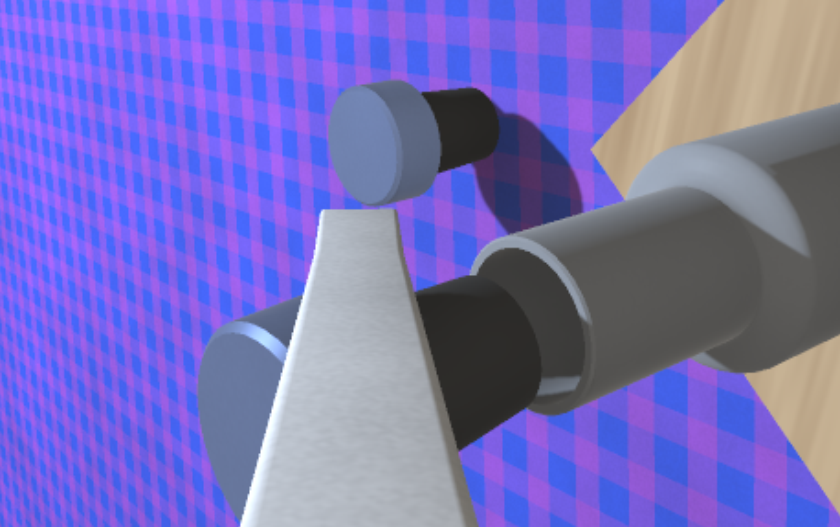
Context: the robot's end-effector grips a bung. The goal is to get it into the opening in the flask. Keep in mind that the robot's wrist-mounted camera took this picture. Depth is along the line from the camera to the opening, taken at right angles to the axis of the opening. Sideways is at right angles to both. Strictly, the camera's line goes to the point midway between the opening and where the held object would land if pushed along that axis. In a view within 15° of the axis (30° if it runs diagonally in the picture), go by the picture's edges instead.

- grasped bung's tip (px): [487, 344]
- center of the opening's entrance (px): [525, 326]
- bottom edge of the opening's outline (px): [554, 404]
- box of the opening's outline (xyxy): [472, 248, 584, 405]
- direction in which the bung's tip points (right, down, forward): [0.76, -0.18, 0.63]
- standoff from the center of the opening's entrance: 6.9 mm
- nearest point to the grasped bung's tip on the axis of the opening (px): [488, 339]
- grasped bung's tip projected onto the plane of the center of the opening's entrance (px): [524, 330]
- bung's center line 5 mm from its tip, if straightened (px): [459, 354]
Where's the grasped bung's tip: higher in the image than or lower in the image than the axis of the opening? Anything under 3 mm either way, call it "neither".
neither
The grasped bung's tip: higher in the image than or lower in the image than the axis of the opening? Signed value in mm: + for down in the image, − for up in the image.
0.5
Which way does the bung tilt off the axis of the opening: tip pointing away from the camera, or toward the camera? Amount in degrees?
1° away
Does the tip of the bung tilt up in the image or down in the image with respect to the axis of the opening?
up
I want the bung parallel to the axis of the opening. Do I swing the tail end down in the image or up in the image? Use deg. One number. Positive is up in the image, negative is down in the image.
4
